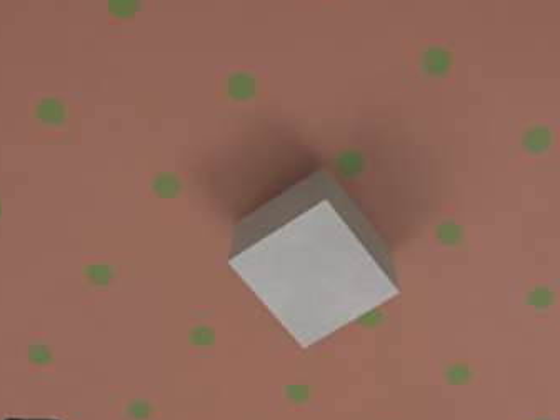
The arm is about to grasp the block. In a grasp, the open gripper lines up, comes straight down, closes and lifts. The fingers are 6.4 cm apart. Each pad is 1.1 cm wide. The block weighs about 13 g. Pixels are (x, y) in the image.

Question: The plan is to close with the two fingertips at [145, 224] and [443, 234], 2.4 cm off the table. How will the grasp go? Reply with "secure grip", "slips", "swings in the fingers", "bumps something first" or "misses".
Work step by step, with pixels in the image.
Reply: Way in: clear.
Between the pads: nothing. They close 0.6 cm short of it.
Answer: misses
